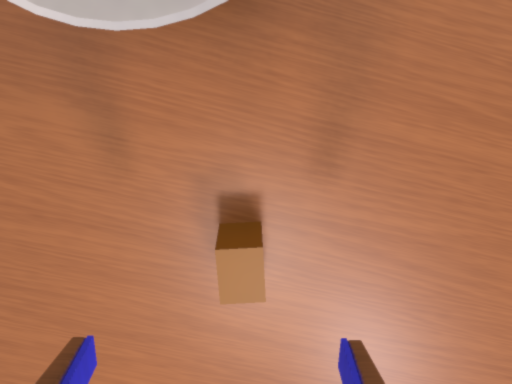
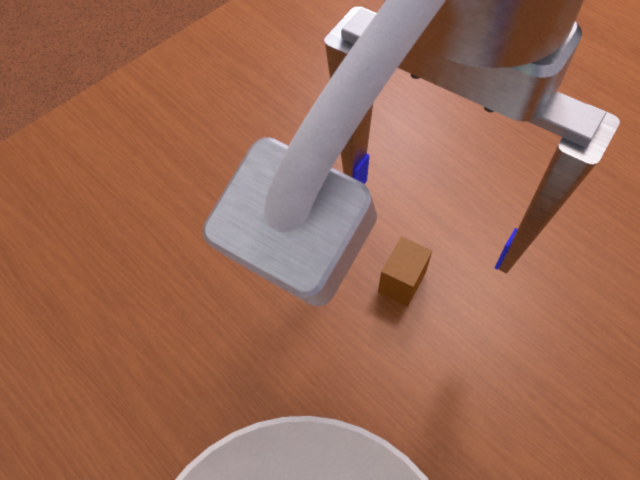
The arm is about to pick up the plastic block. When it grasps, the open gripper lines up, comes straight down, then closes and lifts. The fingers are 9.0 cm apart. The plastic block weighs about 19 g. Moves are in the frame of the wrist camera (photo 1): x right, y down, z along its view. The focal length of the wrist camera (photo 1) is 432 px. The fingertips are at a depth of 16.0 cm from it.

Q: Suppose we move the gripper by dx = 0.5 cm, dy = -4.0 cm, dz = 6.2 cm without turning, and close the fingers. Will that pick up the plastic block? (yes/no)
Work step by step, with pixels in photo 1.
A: Open fingertips: [150, 227] and [325, 229]
Their height above the table: 1.2 cm
Way in: clear.
The fingers overlap it by 1.9 cm from their tips.
Width at the pads: 2.2 cm
Once gripped, the pads press on it head-on.
Weight: about 19 g
Center of mass: [241, 261], 1.4 cm horizontally from the middle of where it's gripped
The pads can hold that.
Answer: yes
